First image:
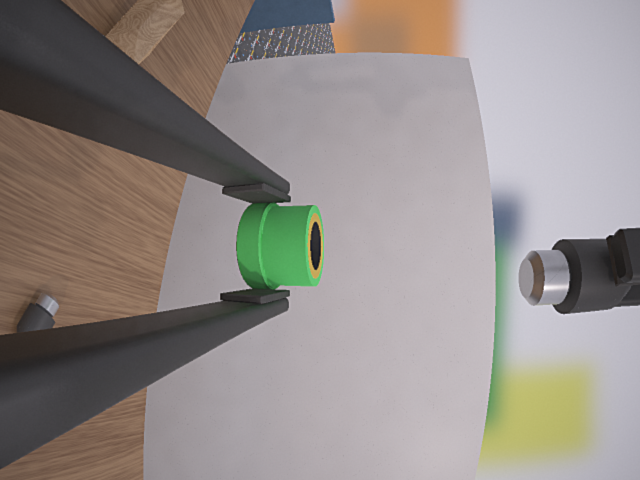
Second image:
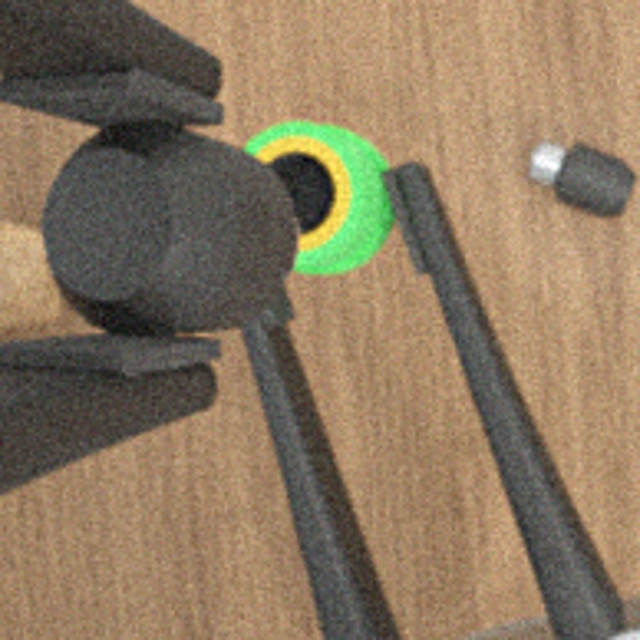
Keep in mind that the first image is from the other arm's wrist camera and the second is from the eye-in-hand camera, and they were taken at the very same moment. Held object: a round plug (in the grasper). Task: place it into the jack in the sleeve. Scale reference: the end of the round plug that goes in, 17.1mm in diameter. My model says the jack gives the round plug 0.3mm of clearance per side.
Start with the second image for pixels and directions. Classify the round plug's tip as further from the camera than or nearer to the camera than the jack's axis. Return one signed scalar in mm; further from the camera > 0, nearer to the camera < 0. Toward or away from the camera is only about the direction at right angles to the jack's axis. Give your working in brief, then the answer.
The second image: tip at (247, 242), jack at (294, 193)
The first image: tip at (525, 278), jack at (315, 245)
Let g be the gap along the axis, d the offset away from the second image's camera, and s the offset downward in the second image
s ≈ 9.2 mm
In the second image it looks 4.7 mm out along the axis: 0.32 g + 0.94 d - 0.06 s = 4.7
In the first image it looks 63.7 mm out along the axis: 0.97 g + 0.12 d - 0.19 s = 63.7
Solving: g = 69.7 mm, d = -18.1 mm
Final answer: -18.1
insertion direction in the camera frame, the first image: [-0.98, 0.01, 0.22]
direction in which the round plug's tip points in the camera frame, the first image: [-0.98, 0.01, 0.20]
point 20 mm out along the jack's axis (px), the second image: (261, 185)
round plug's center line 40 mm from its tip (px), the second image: (106, 224)
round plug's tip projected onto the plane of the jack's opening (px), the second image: (371, 254)
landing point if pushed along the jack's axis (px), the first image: (303, 279)
